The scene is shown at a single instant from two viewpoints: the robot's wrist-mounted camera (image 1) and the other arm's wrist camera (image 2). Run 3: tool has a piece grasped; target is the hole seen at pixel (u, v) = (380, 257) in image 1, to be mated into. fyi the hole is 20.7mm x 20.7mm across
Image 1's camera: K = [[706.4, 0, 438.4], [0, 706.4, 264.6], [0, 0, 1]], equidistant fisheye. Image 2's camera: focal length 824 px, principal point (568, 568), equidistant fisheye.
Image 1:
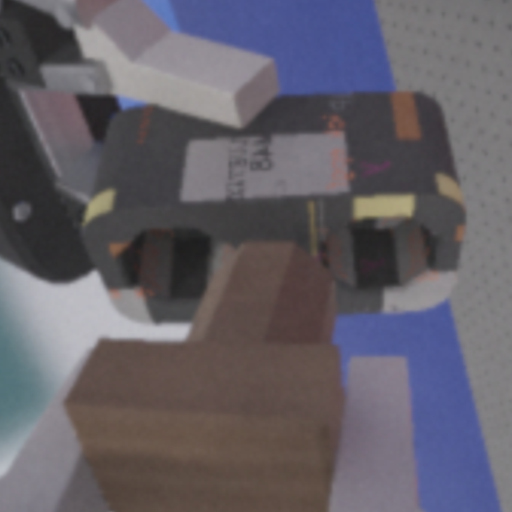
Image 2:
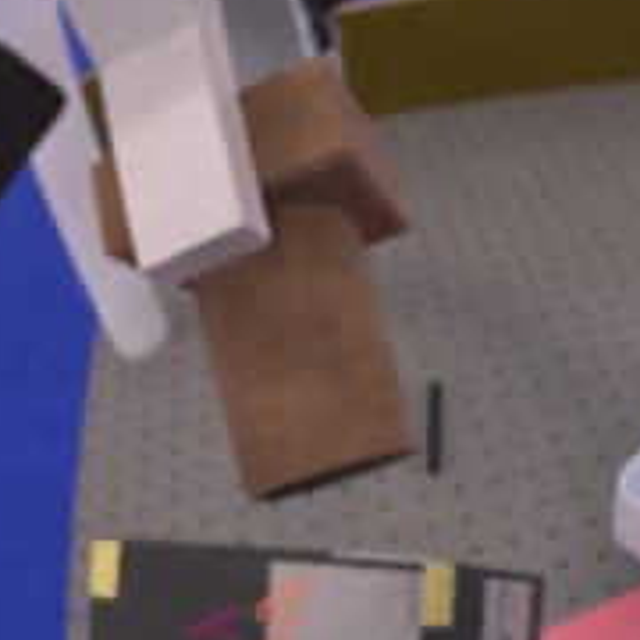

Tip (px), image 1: (276, 294)
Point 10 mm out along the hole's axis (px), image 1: (385, 303)
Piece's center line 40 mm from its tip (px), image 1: (219, 483)
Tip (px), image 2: (336, 476)
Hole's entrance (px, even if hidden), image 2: (407, 566)
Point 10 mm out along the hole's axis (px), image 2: (413, 493)
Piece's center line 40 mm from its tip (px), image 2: (256, 175)
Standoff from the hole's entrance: 9.7 mm
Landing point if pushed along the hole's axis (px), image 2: (329, 558)
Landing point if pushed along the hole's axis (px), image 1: (275, 248)
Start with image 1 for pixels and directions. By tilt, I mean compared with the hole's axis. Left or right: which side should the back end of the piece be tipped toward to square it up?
Right
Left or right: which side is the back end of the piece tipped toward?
Left
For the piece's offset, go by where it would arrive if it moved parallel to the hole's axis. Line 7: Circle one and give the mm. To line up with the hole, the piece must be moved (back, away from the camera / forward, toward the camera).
Back, away from the camera, 4.1 mm
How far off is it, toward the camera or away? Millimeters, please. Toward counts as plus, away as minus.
+4.1 mm
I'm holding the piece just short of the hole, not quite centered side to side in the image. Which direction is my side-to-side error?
Leftward.
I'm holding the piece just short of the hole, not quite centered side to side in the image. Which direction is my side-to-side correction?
Rightward.
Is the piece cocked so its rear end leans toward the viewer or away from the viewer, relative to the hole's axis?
Toward
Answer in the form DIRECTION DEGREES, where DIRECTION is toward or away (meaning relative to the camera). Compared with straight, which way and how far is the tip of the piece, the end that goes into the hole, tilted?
away 20
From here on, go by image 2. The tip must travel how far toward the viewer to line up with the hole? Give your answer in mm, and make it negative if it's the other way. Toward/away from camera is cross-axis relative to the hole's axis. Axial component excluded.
-15.7
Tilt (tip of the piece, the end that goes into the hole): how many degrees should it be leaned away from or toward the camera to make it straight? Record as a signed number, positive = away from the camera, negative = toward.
-2°
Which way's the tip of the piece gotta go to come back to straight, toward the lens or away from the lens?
Toward
